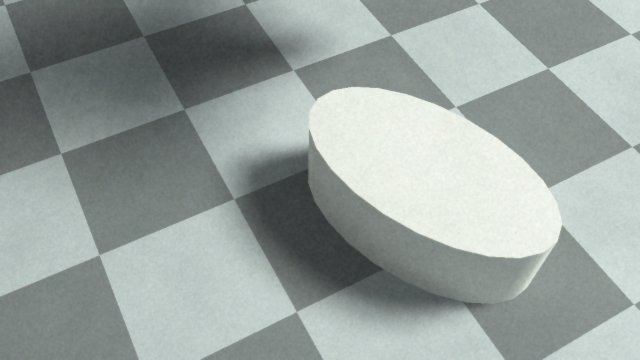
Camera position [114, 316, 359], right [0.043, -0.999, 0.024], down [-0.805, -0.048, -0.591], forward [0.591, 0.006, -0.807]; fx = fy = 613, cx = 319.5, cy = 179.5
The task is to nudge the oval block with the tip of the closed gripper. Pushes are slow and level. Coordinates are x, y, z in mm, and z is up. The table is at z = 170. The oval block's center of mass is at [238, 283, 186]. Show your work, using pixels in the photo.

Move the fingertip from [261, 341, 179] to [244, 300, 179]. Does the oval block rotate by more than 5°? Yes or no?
Center of mass: [420, 191]
Path: [261, 145] to [370, 186]
Looking along the push, its line passes 1 mm right of the center of mass.
That leaves almost no lever to turn it.
Answer: No
